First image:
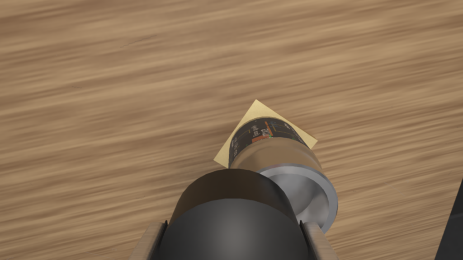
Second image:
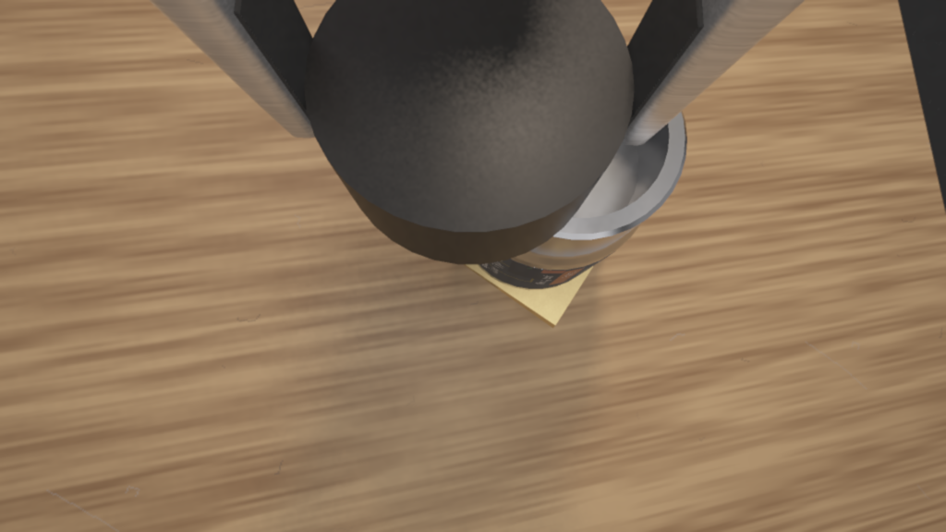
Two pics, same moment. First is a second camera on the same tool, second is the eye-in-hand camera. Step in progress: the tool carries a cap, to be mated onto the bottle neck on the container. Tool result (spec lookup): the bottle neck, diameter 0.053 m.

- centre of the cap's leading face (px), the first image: (233, 221)
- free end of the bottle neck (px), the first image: (284, 212)
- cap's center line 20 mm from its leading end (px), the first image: (233, 255)
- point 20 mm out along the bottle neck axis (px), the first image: (295, 246)
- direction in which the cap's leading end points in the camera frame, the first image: [0.01, -0.29, 0.96]
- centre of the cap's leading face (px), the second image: (469, 141)
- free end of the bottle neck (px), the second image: (576, 128)
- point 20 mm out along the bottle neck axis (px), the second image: (602, 77)
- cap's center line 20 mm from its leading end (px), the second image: (470, 87)
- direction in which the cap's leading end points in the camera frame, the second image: [-0.02, 0.22, 0.97]
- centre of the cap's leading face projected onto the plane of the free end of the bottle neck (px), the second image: (469, 143)
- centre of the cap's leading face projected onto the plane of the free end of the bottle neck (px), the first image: (233, 219)

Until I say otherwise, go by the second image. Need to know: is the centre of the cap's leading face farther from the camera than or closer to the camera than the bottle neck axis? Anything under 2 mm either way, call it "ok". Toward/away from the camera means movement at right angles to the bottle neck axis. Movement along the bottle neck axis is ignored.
closer

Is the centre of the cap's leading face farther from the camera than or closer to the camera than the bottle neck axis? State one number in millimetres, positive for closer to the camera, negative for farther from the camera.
10.4

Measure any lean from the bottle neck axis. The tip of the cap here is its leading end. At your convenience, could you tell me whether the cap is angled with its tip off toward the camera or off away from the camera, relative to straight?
Toward

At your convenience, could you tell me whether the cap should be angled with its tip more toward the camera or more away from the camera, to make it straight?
Away

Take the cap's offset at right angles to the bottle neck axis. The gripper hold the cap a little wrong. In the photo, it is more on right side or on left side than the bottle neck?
Left side

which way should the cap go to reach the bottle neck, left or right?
right

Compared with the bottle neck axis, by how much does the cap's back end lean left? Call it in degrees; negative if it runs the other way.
1

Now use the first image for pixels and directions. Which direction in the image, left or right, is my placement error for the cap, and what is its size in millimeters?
Left, 25.3 mm

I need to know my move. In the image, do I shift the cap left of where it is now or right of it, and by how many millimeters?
Right of it, 25.3 mm
